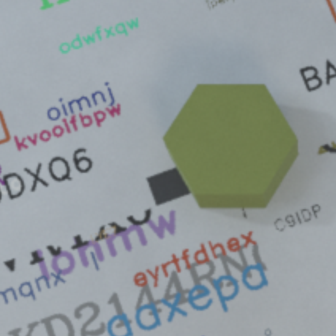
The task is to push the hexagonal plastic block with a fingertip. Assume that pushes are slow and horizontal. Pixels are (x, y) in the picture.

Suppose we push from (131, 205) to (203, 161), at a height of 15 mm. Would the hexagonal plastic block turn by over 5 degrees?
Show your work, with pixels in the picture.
In the picture, it goes mostly right.
The center of mass is at (231, 146).
The push's line passes through the center of mass.
Pushing right, through the center of mass, slides it with almost no turn.
Answer: No.
